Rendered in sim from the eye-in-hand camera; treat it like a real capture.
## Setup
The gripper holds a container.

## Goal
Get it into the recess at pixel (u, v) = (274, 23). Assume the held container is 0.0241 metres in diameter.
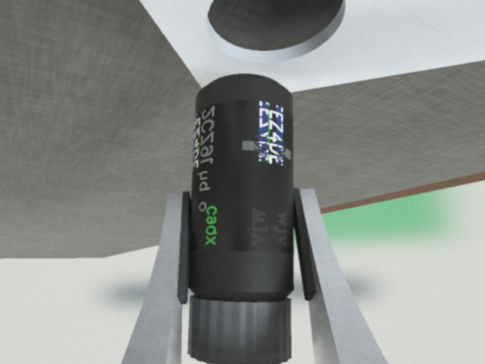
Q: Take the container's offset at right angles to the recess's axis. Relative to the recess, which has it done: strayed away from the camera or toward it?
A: away
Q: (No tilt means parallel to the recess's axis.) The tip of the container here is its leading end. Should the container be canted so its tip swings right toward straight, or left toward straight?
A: Left
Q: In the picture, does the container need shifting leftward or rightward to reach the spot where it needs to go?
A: It needs shifting rightward.
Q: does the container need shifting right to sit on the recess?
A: yes
